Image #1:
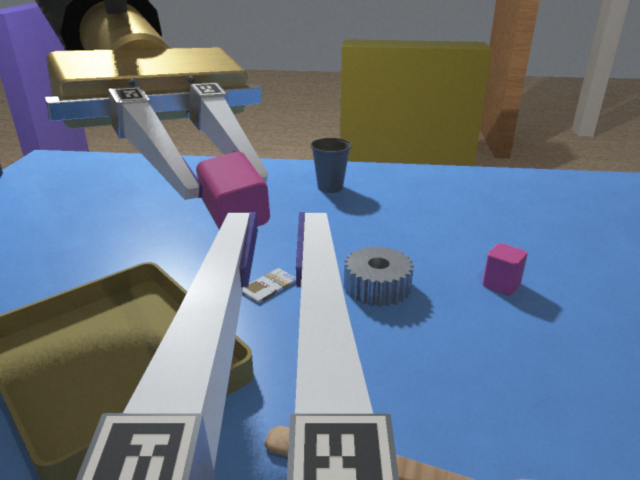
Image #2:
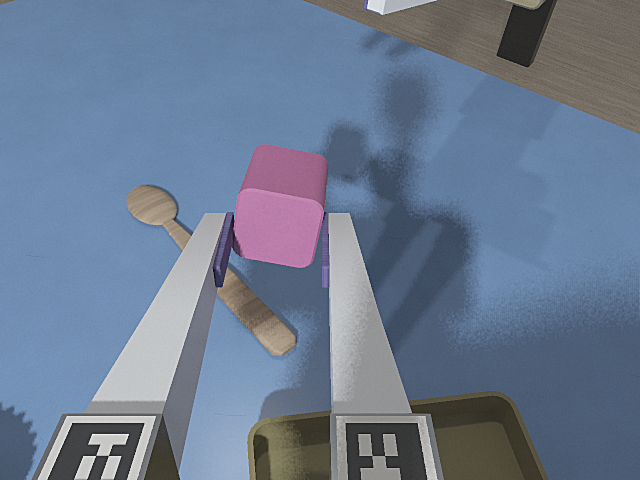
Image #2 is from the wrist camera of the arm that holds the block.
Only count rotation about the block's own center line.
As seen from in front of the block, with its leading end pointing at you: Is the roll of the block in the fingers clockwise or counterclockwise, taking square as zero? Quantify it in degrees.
10.5° counterclockwise
